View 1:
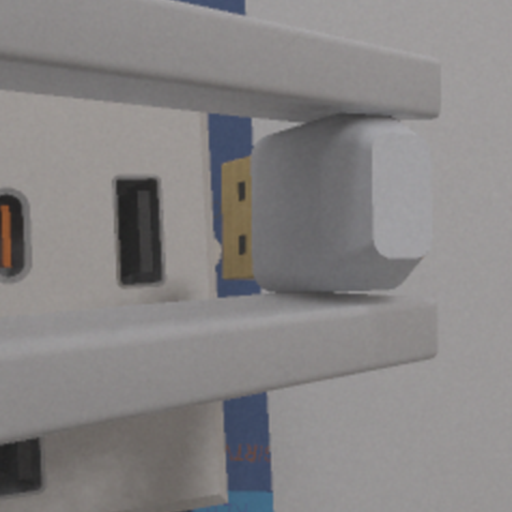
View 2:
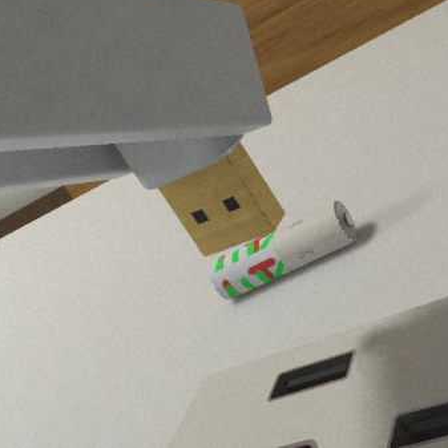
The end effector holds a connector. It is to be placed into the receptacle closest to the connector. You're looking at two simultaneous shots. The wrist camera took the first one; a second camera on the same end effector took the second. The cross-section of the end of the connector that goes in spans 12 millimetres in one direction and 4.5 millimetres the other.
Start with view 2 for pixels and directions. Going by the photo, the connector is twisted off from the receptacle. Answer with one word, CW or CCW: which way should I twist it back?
CCW
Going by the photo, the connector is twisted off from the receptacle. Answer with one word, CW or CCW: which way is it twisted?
CW
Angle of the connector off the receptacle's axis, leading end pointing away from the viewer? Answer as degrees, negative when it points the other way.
0.6
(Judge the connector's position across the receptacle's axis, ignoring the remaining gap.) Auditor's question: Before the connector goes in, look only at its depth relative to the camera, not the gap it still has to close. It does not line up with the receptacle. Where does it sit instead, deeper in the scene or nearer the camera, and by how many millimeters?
Deeper in the scene, 3.3 mm
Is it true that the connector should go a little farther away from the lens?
No
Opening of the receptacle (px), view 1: (139, 231)
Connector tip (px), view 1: (242, 221)
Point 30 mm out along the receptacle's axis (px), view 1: (233, 206)
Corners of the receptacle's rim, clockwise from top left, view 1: (115, 178), (157, 178), (162, 282), (120, 285)
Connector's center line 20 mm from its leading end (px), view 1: (326, 208)
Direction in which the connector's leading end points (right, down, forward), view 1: [-0.58, 0.08, 0.81]
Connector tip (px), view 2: (245, 235)
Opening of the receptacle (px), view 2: (311, 376)
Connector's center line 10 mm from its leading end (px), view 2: (204, 174)
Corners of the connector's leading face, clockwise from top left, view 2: (217, 239), (286, 212), (275, 232), (203, 258)
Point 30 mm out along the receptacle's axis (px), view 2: (185, 195)
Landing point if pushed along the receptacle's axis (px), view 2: (324, 350)
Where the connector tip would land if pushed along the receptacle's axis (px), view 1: (179, 235)
